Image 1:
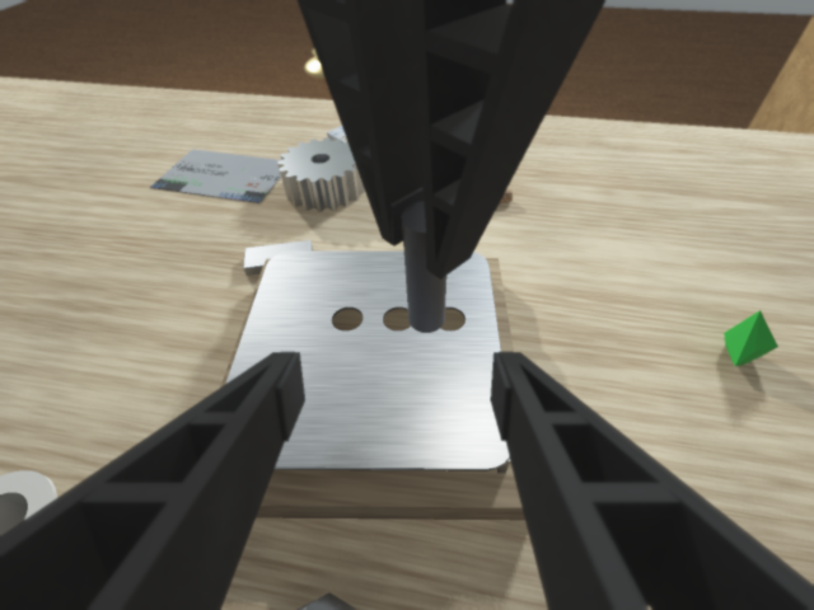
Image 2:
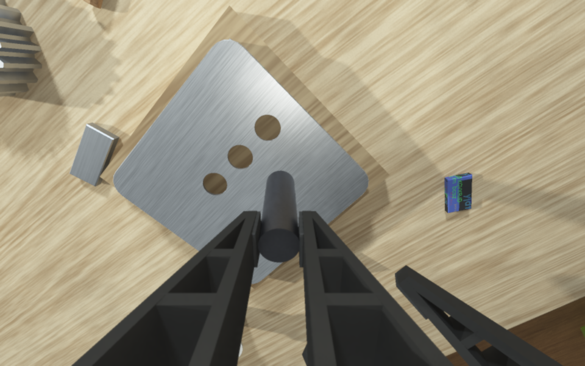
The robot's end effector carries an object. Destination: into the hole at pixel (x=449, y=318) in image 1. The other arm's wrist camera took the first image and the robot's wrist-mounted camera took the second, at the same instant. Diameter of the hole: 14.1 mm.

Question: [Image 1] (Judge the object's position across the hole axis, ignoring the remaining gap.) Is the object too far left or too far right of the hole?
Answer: left

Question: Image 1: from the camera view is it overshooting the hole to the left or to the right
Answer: to the left

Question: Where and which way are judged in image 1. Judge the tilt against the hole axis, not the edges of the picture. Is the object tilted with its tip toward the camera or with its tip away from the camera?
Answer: It's tilted 3° with its tip away from the camera.

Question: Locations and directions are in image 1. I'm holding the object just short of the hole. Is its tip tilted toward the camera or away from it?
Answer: Away from the camera.

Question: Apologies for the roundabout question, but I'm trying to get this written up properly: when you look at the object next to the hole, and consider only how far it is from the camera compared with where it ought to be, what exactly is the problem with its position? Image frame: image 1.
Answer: It's too close to the camera

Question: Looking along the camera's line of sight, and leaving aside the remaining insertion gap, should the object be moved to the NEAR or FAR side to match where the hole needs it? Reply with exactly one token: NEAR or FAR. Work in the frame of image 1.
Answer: FAR
